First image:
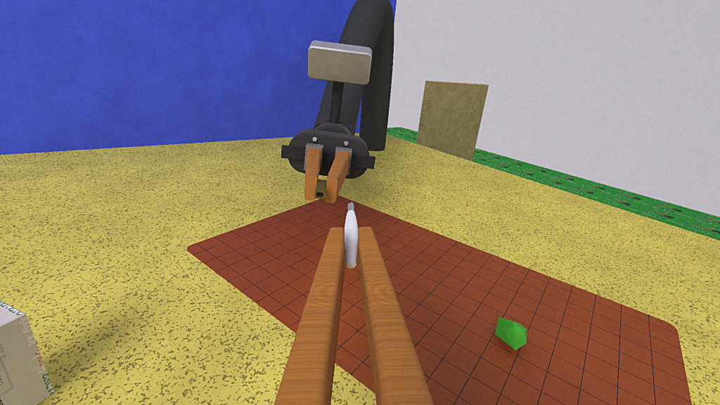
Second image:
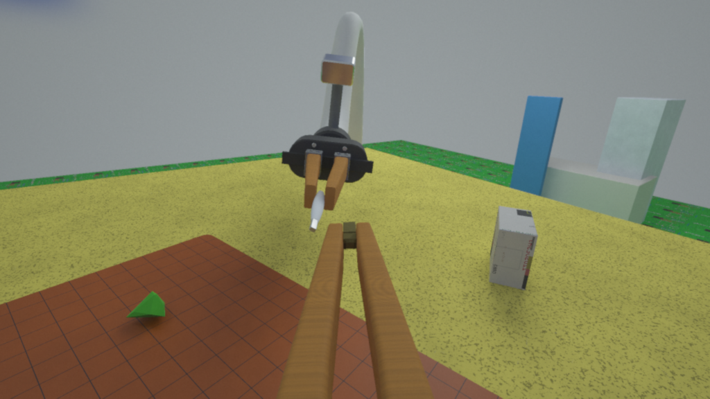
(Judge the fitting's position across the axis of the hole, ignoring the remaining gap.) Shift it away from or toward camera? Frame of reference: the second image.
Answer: Toward

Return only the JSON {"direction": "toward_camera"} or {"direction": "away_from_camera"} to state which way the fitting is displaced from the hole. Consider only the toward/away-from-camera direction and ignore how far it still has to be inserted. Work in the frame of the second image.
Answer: {"direction": "away_from_camera"}

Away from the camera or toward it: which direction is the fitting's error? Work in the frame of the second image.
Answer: Away from the camera.

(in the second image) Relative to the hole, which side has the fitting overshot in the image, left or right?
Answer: Left

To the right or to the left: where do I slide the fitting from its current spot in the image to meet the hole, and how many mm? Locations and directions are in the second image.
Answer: To the right, 21.5 mm

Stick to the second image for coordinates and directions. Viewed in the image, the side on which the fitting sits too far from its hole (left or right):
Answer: Left
